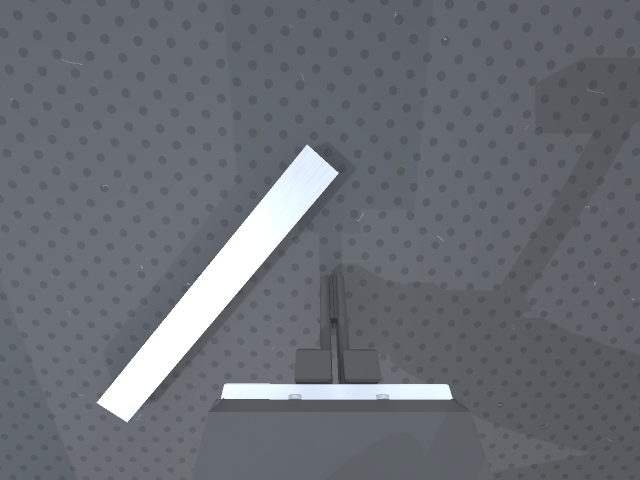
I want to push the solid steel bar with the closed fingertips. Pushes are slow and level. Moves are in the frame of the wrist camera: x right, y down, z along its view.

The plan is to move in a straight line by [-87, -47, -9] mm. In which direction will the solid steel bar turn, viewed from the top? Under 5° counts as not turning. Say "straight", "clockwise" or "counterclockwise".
counterclockwise

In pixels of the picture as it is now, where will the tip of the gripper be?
[176, 201]

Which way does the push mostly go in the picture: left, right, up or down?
left

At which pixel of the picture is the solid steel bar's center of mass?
[213, 292]

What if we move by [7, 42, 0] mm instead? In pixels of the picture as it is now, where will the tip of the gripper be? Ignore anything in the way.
[343, 352]
